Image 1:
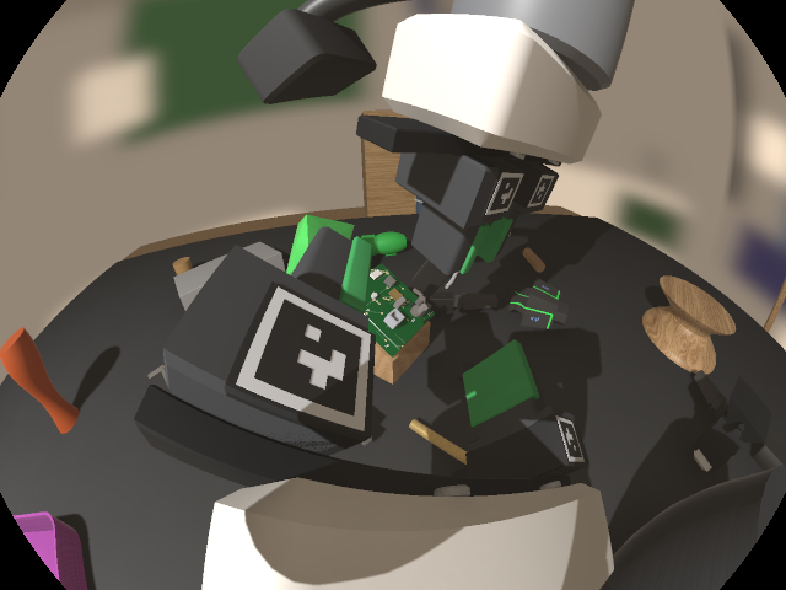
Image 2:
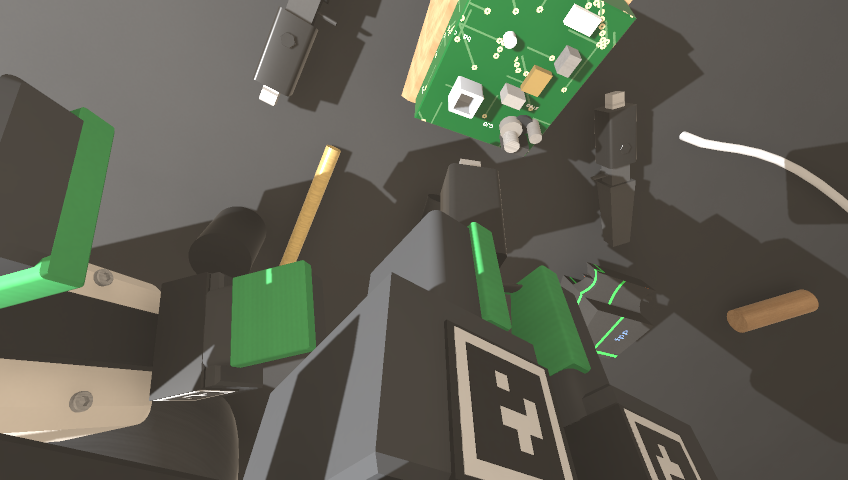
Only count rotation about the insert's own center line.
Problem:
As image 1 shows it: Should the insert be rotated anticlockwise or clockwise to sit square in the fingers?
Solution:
clockwise

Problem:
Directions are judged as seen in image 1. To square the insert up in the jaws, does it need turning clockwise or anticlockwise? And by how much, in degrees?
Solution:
clockwise, 27°

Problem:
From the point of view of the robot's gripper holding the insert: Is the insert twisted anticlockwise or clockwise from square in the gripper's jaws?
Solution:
anticlockwise
